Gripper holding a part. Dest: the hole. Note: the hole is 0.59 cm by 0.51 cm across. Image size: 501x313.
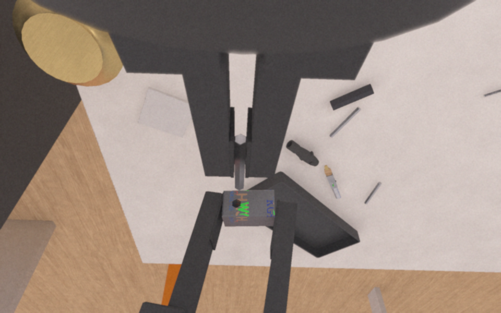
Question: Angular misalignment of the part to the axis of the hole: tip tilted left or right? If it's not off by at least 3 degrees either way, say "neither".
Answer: Left
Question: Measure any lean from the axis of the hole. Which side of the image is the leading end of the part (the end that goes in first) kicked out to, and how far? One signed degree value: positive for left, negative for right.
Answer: 4°
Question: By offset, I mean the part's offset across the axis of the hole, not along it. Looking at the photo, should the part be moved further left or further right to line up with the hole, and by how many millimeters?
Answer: Further left, 3.4 mm
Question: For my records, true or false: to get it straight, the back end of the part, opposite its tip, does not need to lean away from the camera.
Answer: False
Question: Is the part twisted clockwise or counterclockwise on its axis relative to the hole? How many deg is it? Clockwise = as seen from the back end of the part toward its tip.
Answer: Unclear from this view: probably between 7 degrees clockwise and 21 degrees counterclockwise. I'd look again from closer, or from another side.
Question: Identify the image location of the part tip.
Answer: [239, 186]
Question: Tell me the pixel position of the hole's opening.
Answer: [236, 203]
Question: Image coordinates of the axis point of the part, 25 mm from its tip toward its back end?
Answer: [239, 166]
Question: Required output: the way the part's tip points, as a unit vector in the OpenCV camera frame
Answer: [-0.04, 0.44, 0.90]
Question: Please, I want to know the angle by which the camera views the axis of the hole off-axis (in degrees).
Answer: 26
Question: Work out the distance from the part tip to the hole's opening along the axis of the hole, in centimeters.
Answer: 1.99
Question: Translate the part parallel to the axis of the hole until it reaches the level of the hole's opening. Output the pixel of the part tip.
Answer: [241, 202]
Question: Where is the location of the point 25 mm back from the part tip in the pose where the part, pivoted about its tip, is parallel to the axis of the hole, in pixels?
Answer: [235, 160]
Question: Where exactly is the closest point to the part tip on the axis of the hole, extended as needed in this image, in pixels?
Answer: [233, 187]
